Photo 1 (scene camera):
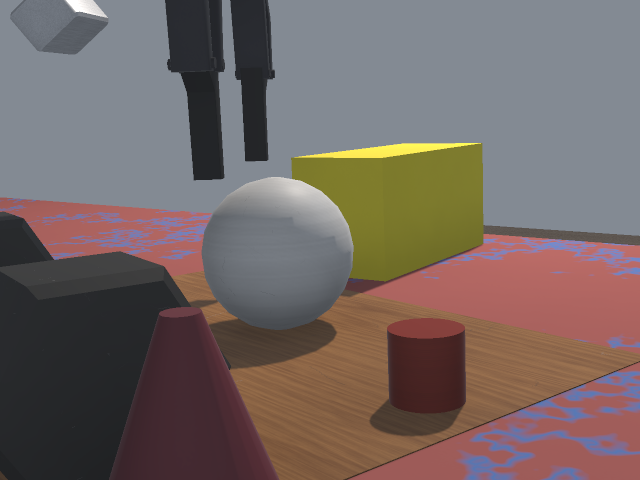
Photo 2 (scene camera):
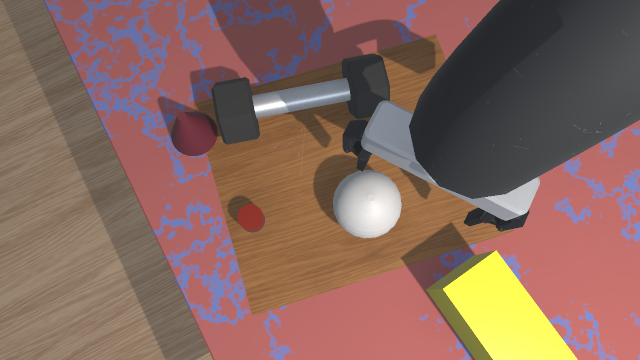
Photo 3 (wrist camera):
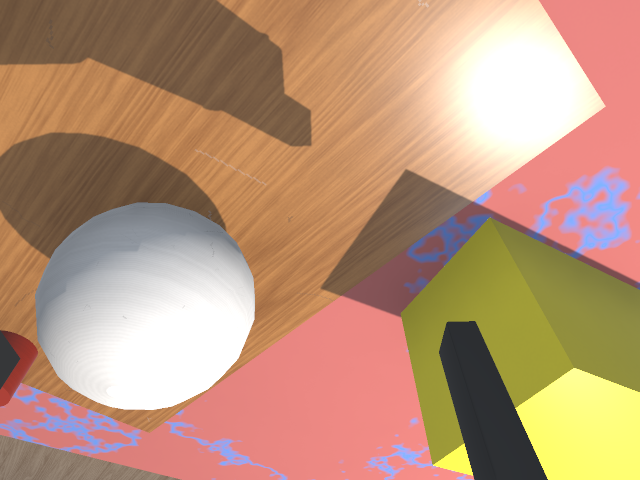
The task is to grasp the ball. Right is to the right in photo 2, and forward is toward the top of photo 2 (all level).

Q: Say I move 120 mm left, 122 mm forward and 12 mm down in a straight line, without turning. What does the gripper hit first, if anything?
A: Nothing
